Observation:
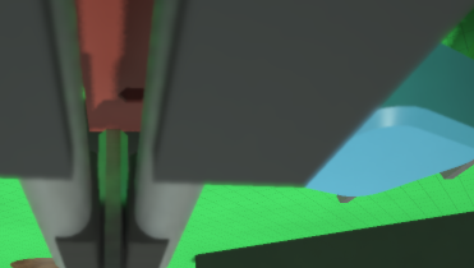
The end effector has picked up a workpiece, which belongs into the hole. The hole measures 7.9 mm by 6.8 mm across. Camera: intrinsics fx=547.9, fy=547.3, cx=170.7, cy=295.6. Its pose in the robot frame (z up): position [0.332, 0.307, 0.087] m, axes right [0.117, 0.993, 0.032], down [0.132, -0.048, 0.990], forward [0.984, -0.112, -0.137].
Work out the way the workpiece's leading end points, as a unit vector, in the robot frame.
[0.04, 0.02, -1.00]

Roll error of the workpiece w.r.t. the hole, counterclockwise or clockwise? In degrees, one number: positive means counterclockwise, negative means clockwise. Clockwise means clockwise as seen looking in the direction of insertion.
-1

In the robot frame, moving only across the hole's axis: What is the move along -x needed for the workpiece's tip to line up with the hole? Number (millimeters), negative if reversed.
2

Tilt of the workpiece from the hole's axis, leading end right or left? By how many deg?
1 deg right

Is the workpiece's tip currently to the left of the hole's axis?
Yes

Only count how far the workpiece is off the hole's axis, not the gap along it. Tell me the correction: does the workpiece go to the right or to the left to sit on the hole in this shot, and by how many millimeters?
To the right, 6 millimeters

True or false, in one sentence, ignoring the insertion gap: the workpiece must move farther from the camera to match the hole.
False, it must not move farther from the camera.

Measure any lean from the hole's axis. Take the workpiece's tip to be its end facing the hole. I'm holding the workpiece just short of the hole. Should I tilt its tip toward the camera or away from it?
Toward the camera.

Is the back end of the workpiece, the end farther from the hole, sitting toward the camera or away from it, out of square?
Toward the camera
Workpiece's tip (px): (113, 133)
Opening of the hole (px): (134, 95)
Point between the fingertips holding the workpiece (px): (112, 243)
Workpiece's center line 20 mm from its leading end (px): (112, 207)
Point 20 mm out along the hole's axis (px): (136, 170)
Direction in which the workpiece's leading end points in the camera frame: [-0.01, -0.98, 0.17]
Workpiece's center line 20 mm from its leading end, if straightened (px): (114, 208)
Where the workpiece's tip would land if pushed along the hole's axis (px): (112, 100)
